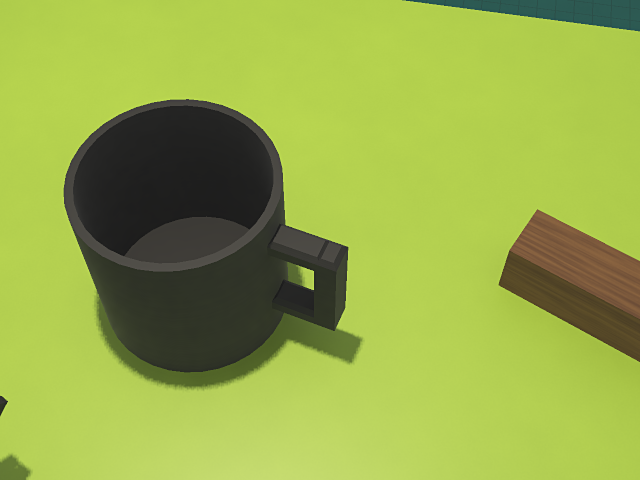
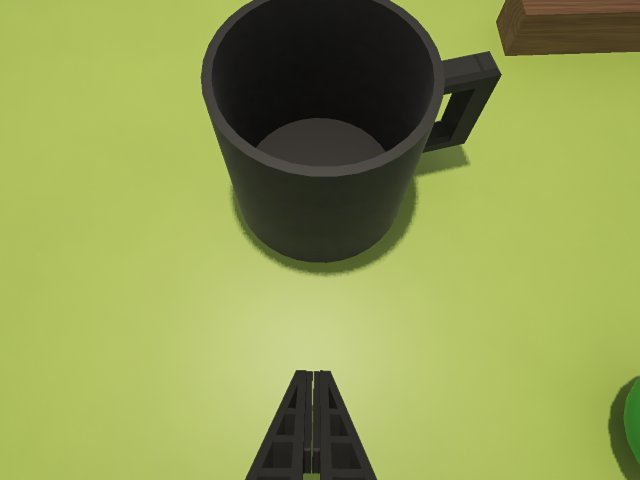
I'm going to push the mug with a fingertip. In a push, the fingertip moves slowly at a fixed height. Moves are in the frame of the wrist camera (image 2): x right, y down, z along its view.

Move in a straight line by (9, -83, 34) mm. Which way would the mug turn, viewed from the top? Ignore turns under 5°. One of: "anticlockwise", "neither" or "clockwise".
neither

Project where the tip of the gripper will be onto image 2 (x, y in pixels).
(336, 144)

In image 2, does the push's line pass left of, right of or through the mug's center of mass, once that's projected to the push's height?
Through it

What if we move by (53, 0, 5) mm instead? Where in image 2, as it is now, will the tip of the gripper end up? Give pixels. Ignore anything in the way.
(473, 376)

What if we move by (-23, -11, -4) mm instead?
(240, 350)

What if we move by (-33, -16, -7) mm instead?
(205, 335)

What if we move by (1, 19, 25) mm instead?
(316, 410)

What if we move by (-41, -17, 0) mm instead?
(186, 327)

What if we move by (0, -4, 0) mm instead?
(313, 367)

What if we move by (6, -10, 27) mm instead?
(331, 332)
